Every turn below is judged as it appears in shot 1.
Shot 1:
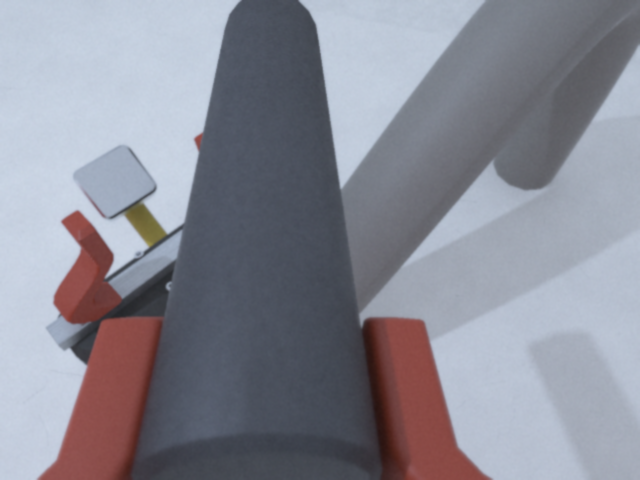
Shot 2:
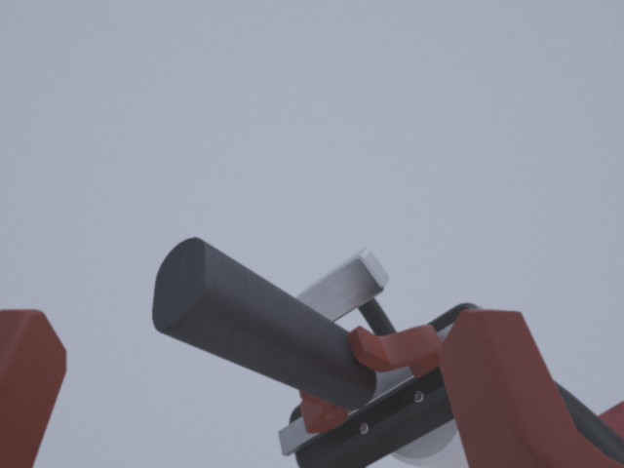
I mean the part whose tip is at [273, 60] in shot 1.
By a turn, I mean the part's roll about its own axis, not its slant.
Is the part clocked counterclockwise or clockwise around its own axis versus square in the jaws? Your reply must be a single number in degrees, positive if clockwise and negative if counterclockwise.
-6

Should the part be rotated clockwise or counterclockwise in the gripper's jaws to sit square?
Clockwise
